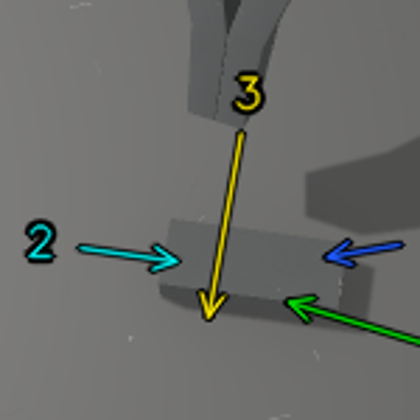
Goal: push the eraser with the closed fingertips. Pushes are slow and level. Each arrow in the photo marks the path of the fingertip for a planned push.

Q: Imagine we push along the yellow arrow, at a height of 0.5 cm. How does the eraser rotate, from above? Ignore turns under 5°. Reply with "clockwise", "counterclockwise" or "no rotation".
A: counterclockwise

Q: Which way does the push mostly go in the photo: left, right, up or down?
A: down
